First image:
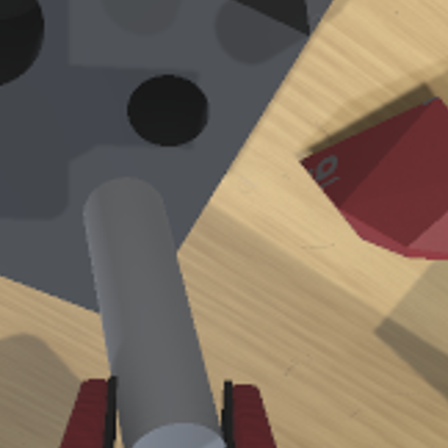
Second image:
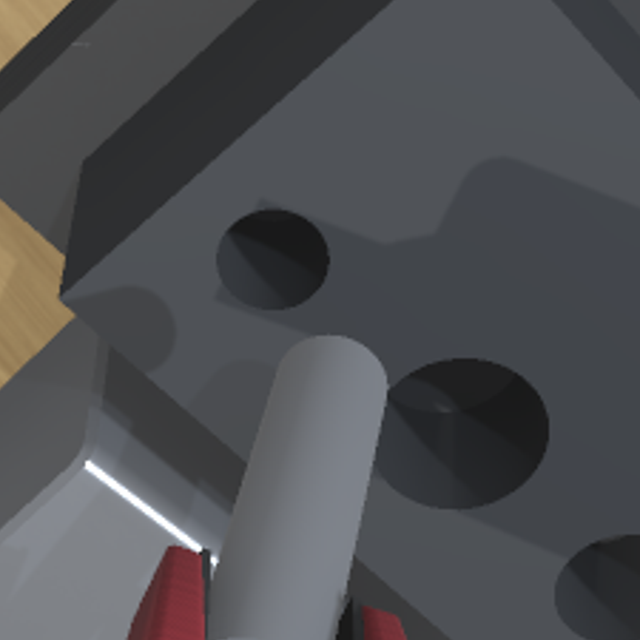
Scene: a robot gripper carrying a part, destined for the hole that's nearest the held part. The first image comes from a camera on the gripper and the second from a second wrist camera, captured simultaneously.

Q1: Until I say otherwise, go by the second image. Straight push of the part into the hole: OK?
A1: No. Swing the part's tail end 9° right and 2° to the far side, pivoting on its tip. Shift the part 4.8 mm left and 0.8 mm to the near side. Then push it straight in.
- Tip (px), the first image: (124, 212)
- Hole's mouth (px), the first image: (168, 111)
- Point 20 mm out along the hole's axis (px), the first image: (165, 201)
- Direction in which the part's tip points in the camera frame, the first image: [-0.17, -0.63, 0.76]
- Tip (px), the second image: (331, 384)
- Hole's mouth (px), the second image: (272, 260)
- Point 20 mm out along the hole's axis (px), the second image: (273, 373)
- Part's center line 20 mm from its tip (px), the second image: (297, 515)
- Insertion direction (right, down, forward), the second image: [-0.03, -0.58, 0.81]
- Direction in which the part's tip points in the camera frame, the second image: [0.13, -0.55, 0.82]
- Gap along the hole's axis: 20.8 mm
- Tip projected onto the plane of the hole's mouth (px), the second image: (325, 267)
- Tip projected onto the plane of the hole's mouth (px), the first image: (130, 118)
